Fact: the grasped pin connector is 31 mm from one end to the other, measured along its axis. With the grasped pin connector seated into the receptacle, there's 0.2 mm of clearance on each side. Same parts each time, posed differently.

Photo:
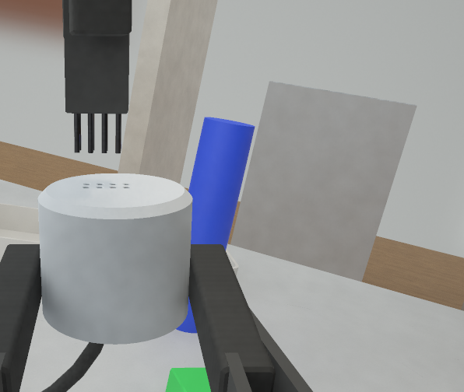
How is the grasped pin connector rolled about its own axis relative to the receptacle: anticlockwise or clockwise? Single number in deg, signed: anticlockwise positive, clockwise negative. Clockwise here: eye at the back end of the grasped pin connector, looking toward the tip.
-3

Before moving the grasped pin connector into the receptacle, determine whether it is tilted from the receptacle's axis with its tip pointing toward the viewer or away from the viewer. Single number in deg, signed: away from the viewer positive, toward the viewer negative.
0

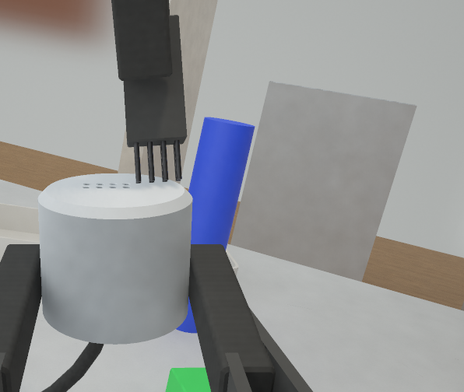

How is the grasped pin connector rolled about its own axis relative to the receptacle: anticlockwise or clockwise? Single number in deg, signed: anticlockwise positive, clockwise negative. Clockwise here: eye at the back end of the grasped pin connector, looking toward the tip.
-1

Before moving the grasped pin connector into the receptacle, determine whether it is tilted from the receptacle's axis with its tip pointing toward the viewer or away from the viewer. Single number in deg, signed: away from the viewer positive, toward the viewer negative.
-20

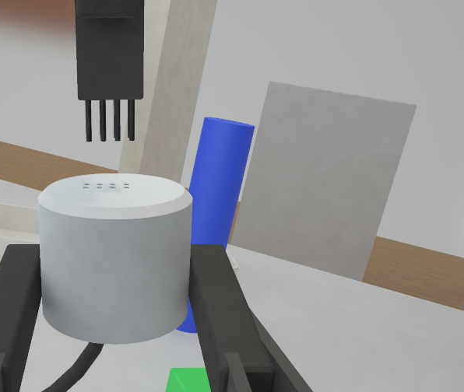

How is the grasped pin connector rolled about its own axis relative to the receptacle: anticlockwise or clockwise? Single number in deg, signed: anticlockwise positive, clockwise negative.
5

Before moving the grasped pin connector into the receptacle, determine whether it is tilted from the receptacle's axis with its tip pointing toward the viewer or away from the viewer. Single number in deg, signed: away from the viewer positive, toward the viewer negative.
3

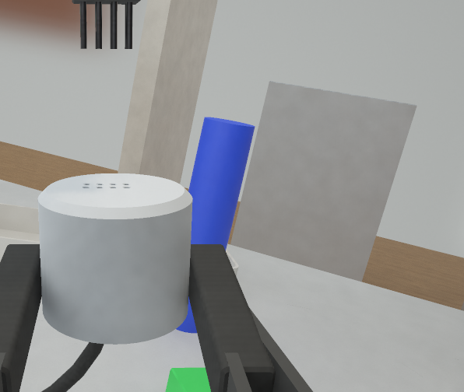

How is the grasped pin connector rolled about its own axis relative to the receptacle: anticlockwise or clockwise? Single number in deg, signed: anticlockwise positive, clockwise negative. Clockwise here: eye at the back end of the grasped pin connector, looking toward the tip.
5

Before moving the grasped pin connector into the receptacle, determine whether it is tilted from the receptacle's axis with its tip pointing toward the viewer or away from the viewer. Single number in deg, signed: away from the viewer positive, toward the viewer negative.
0

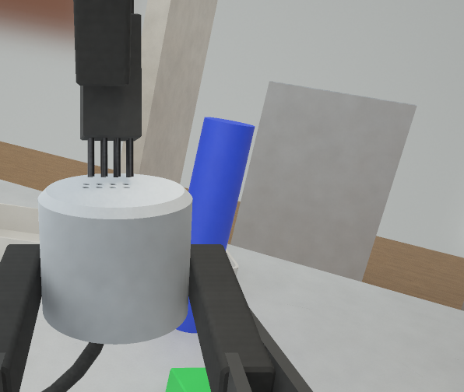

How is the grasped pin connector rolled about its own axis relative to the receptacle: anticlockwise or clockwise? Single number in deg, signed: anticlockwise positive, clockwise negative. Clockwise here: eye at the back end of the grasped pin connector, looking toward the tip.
10

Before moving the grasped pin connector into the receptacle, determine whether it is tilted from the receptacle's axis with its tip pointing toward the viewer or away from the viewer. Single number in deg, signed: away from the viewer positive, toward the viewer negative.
-16

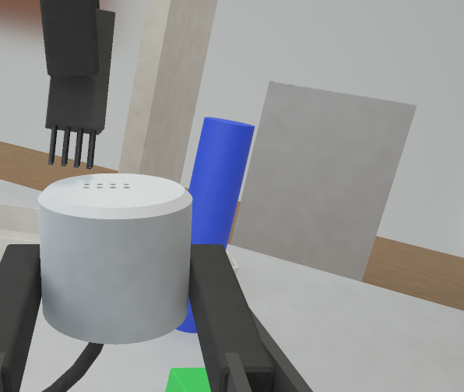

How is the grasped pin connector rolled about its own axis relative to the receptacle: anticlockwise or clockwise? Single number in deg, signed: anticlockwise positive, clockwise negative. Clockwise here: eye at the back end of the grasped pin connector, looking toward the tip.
10

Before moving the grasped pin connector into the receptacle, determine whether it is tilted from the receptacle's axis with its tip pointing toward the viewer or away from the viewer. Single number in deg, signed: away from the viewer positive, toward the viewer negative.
-19

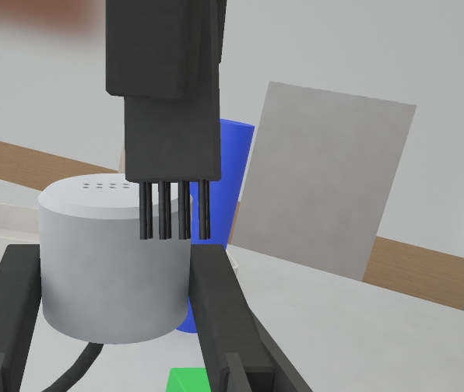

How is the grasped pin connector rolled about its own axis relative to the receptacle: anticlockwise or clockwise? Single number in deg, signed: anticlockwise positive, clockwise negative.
-20

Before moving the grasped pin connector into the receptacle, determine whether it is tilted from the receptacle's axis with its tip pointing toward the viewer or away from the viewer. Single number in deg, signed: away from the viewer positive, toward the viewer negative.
-17

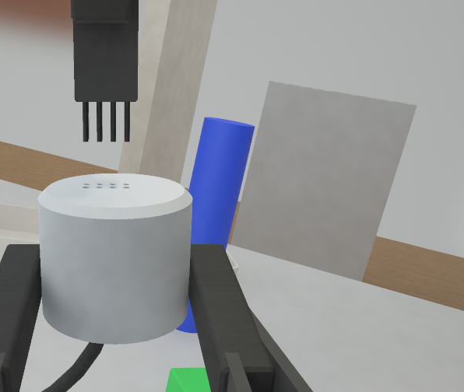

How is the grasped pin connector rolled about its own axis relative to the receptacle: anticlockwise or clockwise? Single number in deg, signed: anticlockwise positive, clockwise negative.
0

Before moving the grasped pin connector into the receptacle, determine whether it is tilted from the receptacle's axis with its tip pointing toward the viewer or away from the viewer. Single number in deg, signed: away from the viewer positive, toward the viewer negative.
0
